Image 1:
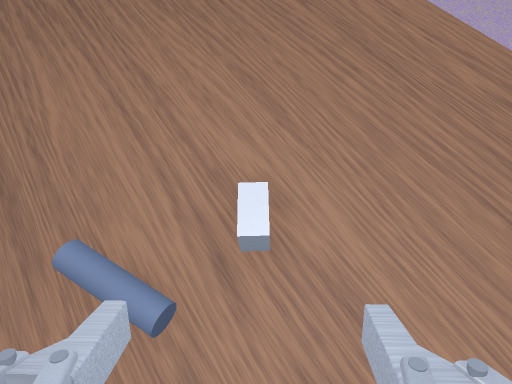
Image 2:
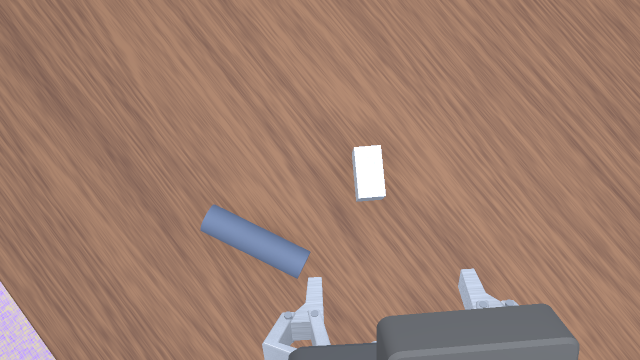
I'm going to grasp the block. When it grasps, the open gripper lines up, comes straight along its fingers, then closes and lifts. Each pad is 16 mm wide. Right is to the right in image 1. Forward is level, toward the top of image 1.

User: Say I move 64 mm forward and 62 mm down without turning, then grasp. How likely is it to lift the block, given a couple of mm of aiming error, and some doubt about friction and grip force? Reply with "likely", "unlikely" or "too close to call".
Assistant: too close to call

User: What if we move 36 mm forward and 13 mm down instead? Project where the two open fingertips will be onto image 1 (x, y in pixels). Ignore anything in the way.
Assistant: (154, 239) and (342, 240)

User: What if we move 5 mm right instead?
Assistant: (143, 319) and (378, 323)

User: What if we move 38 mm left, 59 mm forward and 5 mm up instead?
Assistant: (65, 178) and (255, 177)

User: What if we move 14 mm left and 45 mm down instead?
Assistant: (136, 333) and (311, 336)
